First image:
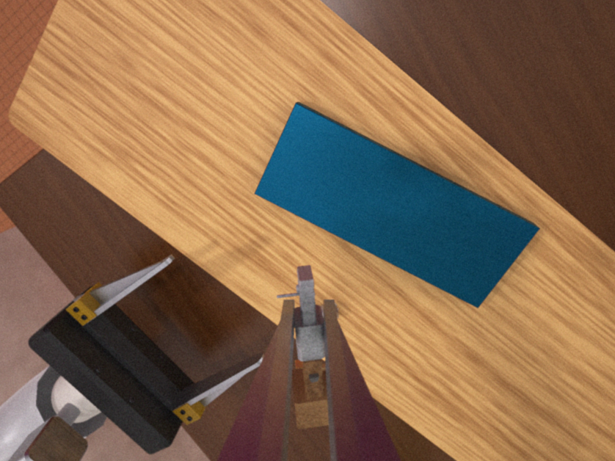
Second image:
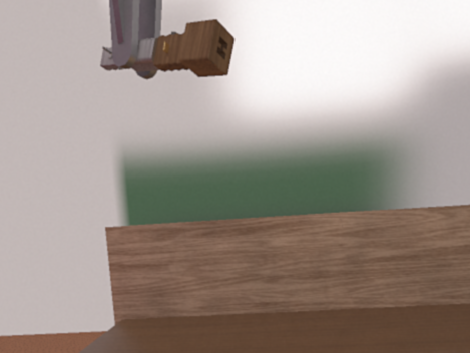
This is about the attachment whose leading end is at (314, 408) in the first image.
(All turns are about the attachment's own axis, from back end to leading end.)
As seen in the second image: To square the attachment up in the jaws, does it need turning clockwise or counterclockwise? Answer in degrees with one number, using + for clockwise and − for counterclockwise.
-7
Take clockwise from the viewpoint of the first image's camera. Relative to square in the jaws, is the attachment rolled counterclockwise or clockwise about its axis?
Counterclockwise
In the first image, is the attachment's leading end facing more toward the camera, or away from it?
Away
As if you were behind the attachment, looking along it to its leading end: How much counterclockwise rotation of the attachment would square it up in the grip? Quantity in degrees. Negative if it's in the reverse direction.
-7
